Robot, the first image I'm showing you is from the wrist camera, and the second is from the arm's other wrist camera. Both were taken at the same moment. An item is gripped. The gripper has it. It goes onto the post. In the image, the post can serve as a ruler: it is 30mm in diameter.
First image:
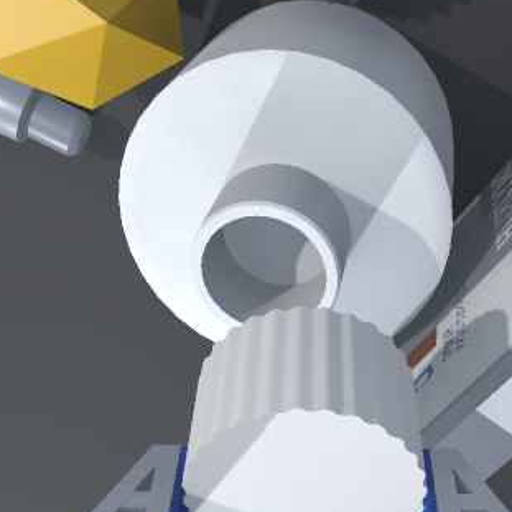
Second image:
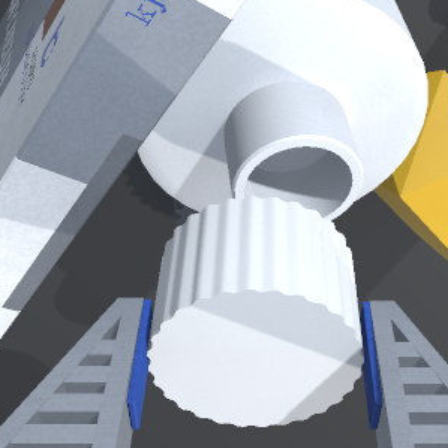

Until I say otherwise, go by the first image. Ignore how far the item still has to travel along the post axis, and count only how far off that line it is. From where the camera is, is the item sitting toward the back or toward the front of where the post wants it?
back
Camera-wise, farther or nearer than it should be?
Farther
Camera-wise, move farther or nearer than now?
Nearer
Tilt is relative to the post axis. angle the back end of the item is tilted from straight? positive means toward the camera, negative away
-4°
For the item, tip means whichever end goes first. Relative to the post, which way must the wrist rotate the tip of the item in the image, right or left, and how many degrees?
Right, 9 degrees
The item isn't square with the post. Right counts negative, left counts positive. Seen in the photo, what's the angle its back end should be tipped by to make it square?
9°
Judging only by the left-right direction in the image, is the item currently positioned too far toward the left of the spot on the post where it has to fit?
No
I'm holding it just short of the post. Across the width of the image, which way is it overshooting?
To the right.
